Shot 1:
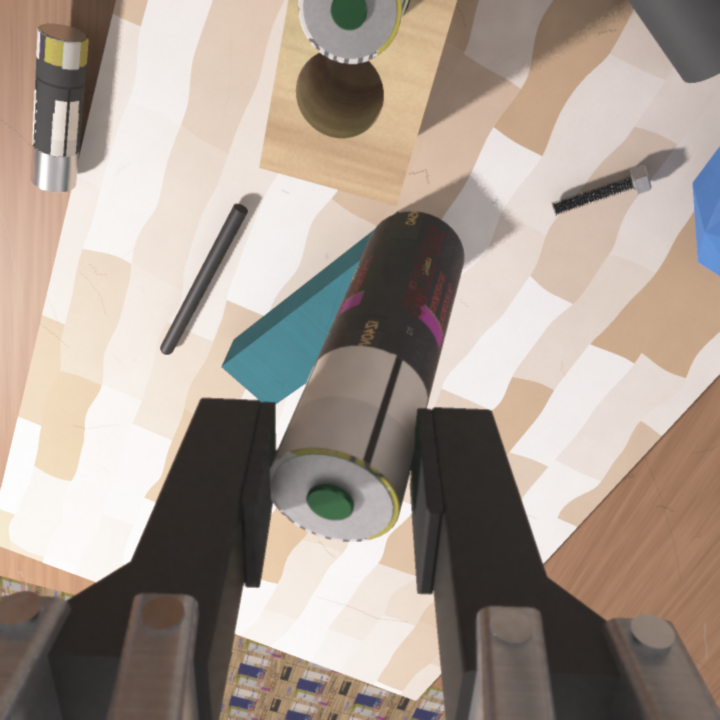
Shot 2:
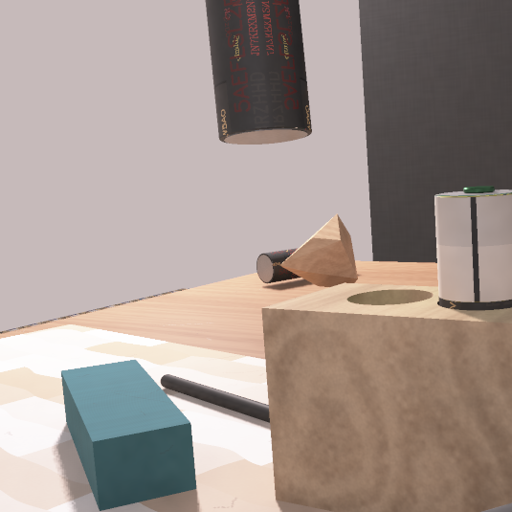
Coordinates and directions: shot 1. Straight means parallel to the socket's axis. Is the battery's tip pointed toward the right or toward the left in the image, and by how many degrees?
Toward the right, 5°
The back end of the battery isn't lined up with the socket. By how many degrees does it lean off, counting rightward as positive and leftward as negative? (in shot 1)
-5°
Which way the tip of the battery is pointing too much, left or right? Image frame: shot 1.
It points too much to the right.
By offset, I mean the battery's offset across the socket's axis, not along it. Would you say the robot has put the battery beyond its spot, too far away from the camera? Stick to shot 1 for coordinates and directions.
Yes
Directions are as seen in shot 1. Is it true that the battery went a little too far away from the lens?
Yes
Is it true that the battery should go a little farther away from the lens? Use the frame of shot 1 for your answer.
No
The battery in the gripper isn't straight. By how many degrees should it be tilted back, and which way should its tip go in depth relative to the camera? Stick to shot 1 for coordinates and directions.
6°, tip away from the camera
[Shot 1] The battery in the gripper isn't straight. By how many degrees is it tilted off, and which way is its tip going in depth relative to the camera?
6°, tip toward the camera
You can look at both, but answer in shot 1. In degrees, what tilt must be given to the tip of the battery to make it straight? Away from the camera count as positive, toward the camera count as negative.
+6°
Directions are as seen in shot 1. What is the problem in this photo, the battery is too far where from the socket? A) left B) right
B
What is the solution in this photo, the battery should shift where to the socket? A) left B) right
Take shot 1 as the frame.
A
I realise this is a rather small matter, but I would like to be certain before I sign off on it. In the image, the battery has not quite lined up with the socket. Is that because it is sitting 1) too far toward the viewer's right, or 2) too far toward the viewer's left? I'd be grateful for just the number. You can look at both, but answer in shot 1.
1
